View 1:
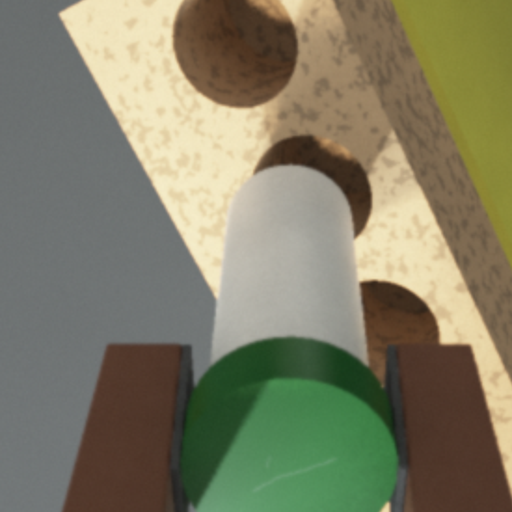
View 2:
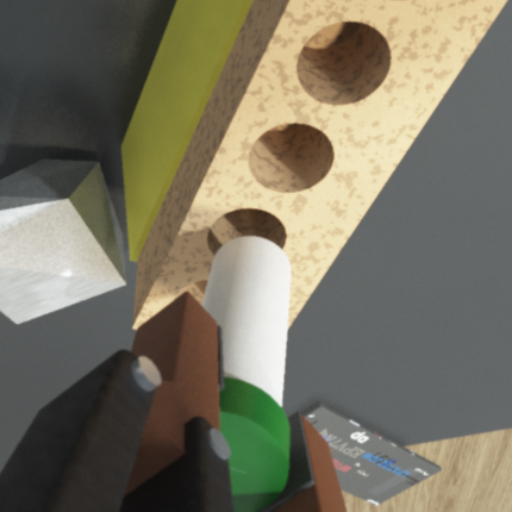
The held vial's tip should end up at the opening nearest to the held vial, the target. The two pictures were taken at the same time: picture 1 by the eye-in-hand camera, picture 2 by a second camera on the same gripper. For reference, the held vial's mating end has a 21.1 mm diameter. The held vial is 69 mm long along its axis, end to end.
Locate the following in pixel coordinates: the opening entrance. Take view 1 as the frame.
[310, 195]

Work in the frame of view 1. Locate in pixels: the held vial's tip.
[289, 221]

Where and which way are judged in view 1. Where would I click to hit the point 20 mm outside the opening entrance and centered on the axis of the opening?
[278, 241]

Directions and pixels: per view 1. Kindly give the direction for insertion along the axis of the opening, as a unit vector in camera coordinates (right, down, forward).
[0.27, -0.47, 0.84]

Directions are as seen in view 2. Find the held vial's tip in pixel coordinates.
[251, 268]

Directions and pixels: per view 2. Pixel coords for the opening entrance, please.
[246, 238]

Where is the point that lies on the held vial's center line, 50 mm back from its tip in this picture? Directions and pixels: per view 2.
[230, 395]

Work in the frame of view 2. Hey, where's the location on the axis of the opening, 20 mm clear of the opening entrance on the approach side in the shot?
[252, 290]

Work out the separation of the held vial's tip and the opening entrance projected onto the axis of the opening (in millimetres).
11.6 mm

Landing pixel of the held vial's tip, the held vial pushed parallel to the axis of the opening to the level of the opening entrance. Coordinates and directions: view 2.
[248, 239]

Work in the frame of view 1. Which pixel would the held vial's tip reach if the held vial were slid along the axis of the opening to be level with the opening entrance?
[307, 196]

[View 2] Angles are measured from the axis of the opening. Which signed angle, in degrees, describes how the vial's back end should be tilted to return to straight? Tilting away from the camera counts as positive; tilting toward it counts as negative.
+14°

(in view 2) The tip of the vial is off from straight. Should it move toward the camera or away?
toward

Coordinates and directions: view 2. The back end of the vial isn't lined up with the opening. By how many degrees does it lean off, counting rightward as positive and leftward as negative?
-8°

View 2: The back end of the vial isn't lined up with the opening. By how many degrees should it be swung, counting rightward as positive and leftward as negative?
+8°

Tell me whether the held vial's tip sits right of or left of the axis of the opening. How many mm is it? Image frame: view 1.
left, 0.6 mm

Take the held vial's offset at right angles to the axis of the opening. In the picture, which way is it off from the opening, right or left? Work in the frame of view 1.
left
